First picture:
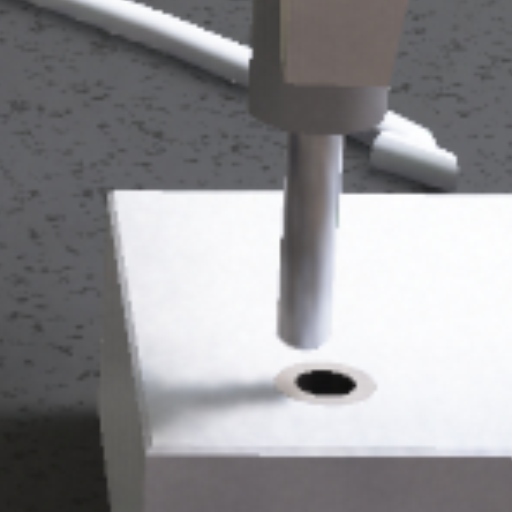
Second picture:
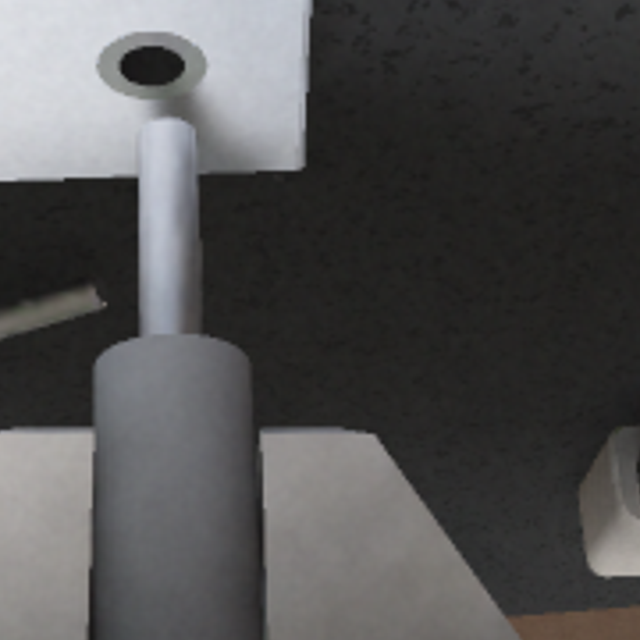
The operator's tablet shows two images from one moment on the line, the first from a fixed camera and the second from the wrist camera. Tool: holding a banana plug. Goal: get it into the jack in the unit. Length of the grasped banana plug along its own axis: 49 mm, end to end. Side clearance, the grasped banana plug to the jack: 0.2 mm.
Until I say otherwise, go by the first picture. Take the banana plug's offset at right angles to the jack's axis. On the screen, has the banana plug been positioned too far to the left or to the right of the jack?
It has been positioned too far to the left.

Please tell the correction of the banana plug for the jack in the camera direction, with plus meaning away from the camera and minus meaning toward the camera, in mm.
+1.1 mm

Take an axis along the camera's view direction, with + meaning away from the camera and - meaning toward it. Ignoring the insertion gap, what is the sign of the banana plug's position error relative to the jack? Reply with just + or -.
-
